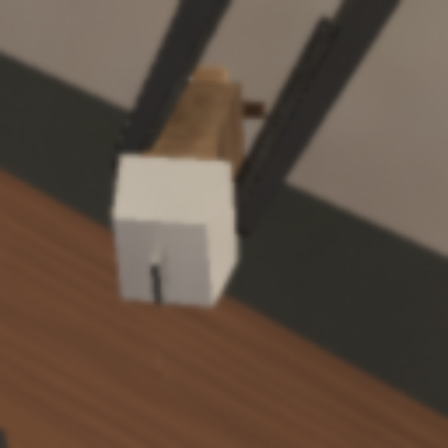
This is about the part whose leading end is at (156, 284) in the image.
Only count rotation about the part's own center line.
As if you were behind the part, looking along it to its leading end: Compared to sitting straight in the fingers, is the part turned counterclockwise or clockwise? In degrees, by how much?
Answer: 28.8 degrees clockwise
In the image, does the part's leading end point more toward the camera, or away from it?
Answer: toward
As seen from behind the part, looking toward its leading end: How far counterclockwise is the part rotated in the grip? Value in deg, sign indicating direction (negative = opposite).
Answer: -28.8
